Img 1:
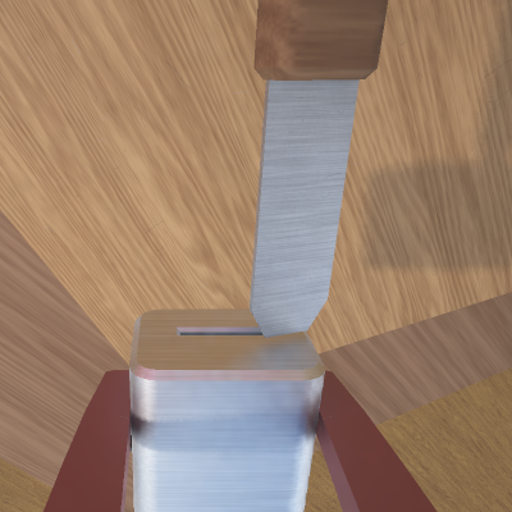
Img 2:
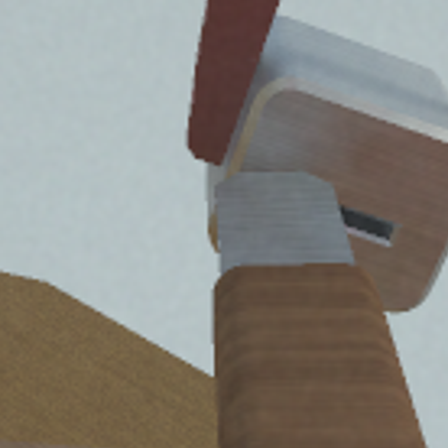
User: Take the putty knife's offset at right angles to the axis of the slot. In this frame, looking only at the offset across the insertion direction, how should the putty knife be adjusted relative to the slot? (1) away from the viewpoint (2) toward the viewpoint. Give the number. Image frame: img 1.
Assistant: 1
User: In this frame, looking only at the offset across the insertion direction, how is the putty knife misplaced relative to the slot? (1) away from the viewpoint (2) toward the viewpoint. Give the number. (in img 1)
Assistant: 2
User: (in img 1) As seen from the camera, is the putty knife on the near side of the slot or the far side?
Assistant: near
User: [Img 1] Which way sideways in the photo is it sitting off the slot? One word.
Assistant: right
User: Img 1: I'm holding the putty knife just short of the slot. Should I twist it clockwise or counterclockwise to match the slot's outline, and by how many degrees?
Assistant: Clockwise, 19.7 degrees.
